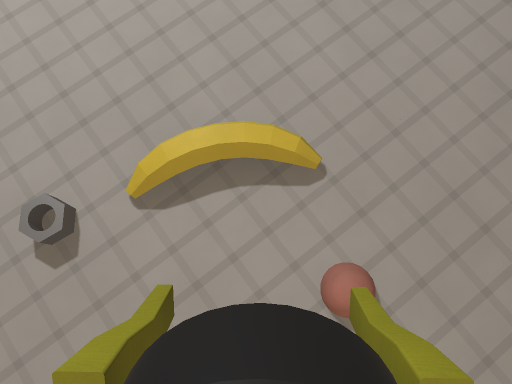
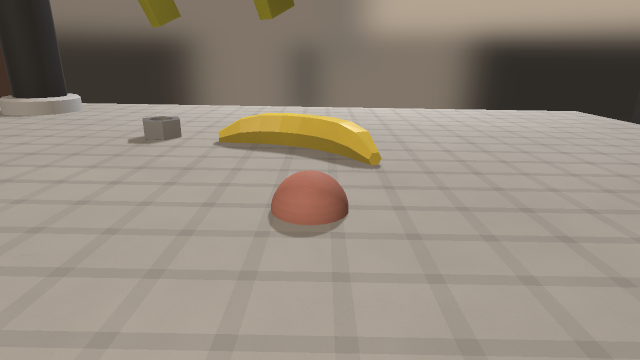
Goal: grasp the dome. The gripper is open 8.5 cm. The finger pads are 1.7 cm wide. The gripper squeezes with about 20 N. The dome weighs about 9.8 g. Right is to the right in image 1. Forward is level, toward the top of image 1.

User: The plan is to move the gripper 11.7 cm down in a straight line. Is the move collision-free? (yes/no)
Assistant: no
